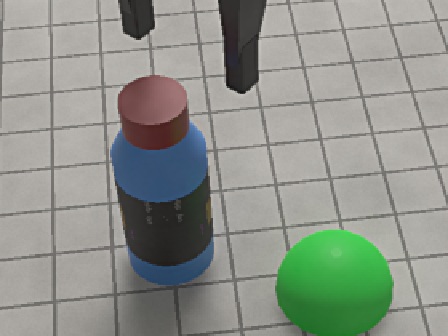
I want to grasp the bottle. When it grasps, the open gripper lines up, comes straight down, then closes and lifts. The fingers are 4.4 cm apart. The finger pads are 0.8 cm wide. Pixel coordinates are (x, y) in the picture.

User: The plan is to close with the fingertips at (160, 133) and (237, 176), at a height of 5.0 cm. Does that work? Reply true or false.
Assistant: false
